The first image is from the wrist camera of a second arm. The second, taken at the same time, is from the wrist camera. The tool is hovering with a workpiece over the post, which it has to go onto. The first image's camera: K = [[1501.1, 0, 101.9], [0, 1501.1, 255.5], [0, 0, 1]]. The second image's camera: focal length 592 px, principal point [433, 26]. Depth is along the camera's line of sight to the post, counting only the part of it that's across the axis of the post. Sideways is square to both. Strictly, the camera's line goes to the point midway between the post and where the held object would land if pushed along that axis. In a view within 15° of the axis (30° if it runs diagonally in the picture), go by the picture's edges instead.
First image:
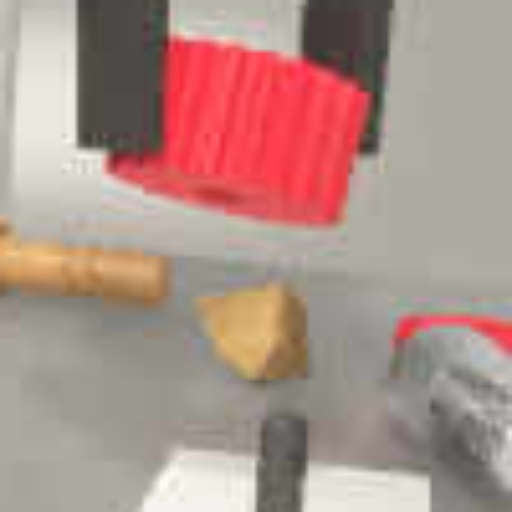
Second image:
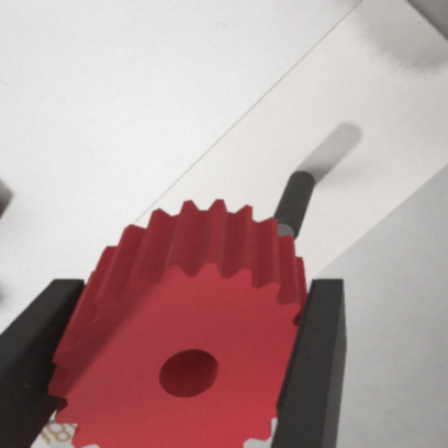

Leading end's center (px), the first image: [221, 196]
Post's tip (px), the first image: [286, 414]
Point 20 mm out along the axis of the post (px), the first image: [295, 306]
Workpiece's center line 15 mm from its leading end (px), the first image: [239, 117]
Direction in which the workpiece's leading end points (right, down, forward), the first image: [-0.23, 0.97, -0.09]
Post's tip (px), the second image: [282, 233]
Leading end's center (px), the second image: [201, 292]
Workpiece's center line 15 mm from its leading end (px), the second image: [194, 342]
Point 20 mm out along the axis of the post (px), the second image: [263, 284]
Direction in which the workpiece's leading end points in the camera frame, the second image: [-0.27, -0.22, 0.94]
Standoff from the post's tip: 38.2 mm
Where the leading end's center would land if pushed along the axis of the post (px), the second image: [252, 190]
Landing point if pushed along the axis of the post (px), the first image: [206, 400]

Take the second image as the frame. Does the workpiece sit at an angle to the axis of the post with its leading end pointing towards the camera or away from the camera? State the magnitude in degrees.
11.5 degrees away

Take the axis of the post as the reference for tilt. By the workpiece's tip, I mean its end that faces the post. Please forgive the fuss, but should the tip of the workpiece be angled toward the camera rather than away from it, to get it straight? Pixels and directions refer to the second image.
Yes

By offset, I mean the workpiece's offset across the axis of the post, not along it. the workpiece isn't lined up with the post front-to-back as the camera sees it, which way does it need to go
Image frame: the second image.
back, away from the camera

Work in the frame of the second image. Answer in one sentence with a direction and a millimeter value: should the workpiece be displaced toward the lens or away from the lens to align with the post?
It should be displaced 10.0 mm away from the lens.

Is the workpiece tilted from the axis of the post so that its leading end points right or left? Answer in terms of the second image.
Left

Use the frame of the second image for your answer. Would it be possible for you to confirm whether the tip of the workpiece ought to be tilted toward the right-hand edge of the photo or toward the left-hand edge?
It ought to be tilted toward the right-hand edge.

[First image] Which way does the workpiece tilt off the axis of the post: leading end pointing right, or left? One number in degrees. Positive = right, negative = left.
-8.5

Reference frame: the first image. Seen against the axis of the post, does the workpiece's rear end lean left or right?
Right
